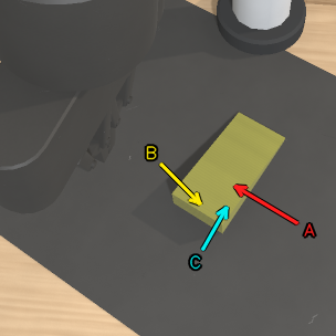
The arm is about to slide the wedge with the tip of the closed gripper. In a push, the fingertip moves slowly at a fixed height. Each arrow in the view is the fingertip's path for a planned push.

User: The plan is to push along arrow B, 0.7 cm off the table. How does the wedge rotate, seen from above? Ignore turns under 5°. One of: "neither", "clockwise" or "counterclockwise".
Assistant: counterclockwise
